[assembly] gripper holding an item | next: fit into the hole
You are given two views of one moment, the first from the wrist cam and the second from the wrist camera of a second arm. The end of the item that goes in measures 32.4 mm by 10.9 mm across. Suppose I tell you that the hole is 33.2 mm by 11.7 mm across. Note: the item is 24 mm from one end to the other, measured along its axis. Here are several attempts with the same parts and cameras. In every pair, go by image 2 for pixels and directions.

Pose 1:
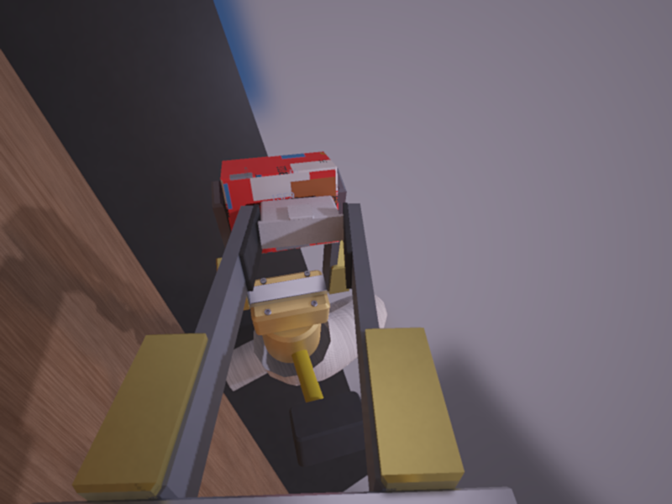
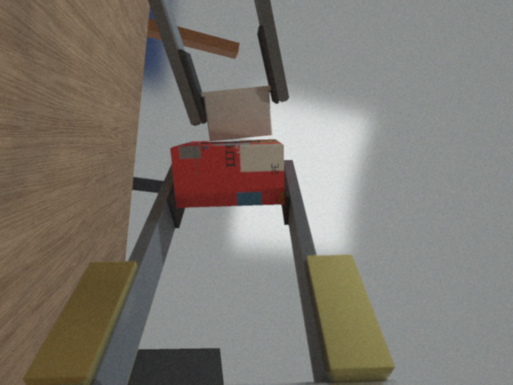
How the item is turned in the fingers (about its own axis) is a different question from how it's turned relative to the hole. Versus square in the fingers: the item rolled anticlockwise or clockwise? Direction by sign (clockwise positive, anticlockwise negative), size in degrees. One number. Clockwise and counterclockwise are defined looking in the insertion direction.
0

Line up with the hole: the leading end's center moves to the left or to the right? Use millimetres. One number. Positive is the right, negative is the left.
-6.9

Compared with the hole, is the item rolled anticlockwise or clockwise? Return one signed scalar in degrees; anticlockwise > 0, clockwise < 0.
-1

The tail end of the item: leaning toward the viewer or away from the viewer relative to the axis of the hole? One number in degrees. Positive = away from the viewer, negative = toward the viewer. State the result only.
1

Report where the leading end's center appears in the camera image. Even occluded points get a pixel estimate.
(241, 137)

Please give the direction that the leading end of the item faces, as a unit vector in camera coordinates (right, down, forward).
[0.09, 0.96, 0.25]

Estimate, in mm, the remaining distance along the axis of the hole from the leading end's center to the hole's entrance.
2.0 mm

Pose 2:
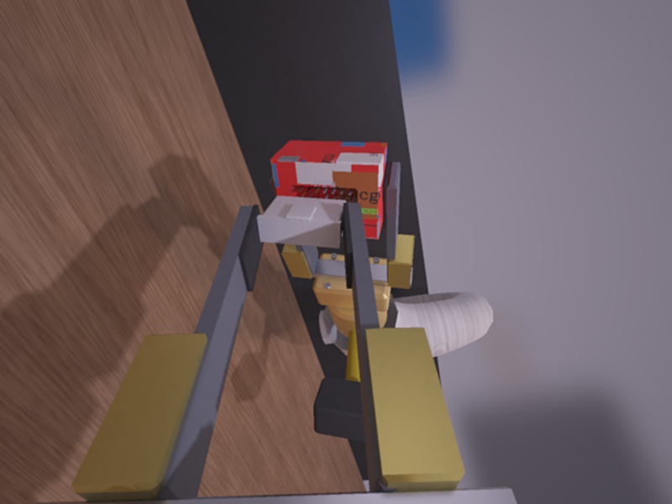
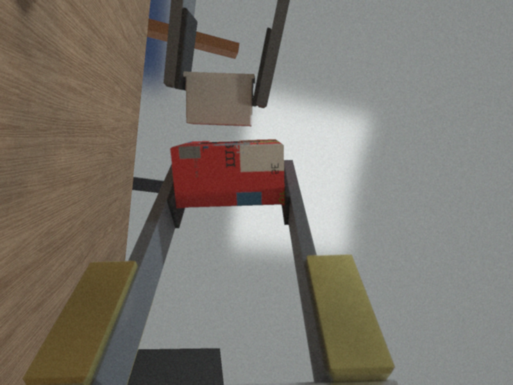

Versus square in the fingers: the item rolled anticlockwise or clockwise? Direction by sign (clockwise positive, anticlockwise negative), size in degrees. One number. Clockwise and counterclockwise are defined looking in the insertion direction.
1

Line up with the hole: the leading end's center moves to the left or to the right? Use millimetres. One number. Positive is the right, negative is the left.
3.9

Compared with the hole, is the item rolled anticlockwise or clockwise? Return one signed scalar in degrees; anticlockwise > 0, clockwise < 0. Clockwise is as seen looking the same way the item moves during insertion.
-2

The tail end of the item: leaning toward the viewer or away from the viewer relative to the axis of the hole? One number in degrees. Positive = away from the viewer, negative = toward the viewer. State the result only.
3

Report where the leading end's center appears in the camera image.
(220, 124)

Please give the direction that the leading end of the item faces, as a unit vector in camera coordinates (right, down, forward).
[-0.04, 0.98, 0.19]

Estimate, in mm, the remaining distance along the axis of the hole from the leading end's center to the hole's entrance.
8.9 mm
